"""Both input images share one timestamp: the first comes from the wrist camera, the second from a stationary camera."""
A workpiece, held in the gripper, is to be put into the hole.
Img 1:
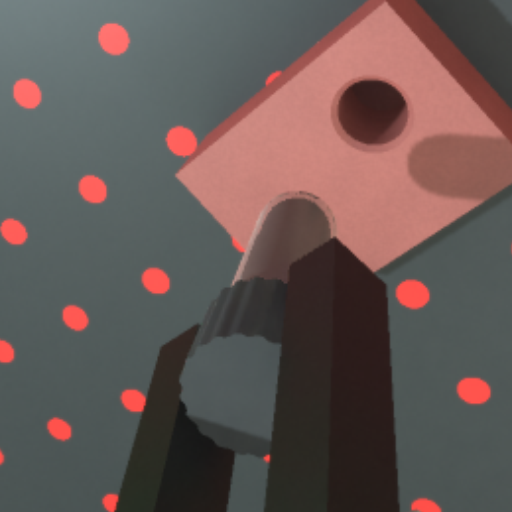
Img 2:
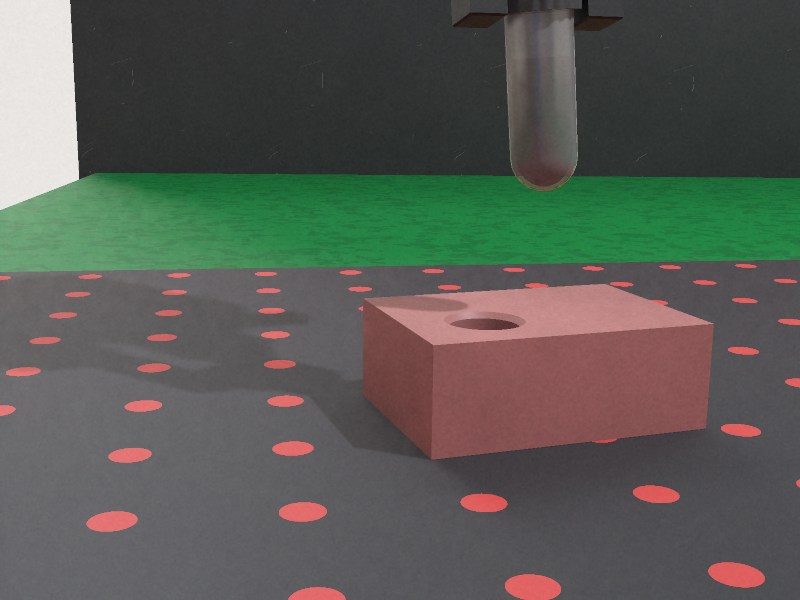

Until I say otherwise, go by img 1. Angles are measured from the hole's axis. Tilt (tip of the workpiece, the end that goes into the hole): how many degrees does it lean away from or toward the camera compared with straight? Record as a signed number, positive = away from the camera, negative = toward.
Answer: 4°
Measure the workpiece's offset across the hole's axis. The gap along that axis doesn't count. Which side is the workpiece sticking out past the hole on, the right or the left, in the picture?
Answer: left
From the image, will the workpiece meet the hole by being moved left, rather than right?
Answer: No
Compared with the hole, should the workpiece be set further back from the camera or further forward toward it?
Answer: Further forward
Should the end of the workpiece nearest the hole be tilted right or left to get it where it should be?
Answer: right
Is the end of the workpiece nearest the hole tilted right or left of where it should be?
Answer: left
